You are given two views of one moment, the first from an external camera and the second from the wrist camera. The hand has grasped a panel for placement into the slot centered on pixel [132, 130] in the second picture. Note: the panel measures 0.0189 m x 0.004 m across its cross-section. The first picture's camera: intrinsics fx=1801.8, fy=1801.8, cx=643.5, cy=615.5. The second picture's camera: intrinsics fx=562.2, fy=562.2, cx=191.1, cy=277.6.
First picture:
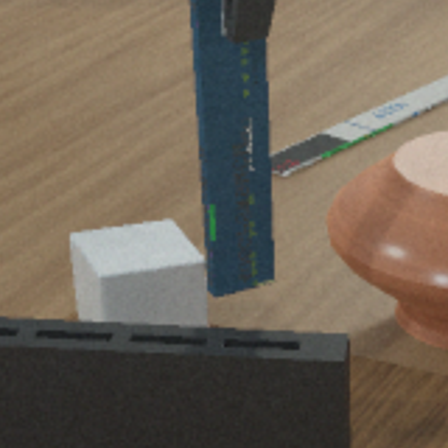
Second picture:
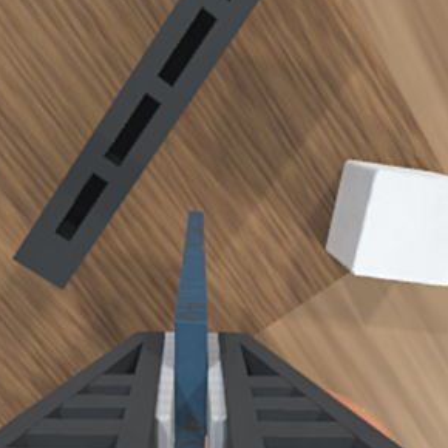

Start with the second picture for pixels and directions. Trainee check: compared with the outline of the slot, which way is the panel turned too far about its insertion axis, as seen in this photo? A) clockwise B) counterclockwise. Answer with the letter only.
B

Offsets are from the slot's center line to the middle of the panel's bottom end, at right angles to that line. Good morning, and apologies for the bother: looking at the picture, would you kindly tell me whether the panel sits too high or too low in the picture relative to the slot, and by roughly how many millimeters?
Too low, by 30.7 mm

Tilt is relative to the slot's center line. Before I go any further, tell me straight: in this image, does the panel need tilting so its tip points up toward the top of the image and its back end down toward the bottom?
Yes

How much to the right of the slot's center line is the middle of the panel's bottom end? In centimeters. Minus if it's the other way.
1.66

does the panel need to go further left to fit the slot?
yes
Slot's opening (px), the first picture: (168, 339)
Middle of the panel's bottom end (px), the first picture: (241, 287)
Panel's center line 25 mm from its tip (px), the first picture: (237, 208)
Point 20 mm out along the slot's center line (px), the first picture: (163, 270)
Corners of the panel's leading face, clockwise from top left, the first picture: (207, 292), (268, 276), (275, 282), (214, 299)
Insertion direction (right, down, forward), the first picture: [-0.08, 0.81, 0.58]
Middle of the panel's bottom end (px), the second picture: (195, 245)
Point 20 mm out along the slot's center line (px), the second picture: (129, 135)
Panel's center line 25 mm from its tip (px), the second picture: (194, 267)
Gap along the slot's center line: 0.11 cm
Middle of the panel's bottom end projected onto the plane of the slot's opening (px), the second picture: (195, 244)
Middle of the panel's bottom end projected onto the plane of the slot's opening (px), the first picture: (241, 291)
